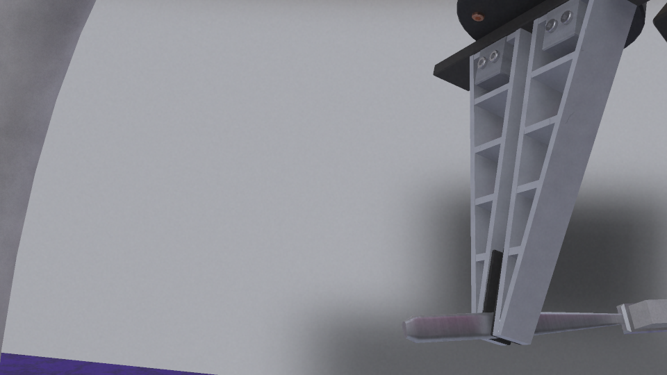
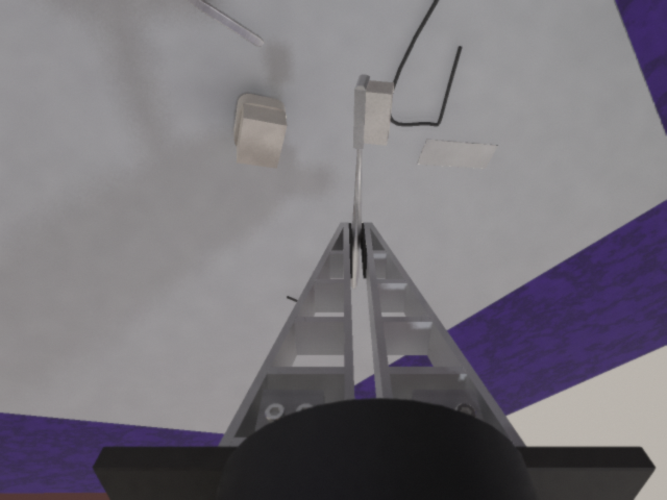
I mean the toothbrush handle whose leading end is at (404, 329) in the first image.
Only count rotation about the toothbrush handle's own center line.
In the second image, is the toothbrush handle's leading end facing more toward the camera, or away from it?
Away
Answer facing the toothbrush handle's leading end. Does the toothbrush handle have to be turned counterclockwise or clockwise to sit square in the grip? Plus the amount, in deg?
Clockwise, 11°
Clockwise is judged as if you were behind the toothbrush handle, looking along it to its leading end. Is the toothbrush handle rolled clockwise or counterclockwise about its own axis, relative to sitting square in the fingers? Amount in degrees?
Clockwise, 11°
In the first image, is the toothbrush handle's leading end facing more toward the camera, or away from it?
Toward
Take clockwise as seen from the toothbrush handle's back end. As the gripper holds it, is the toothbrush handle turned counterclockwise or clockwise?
Clockwise
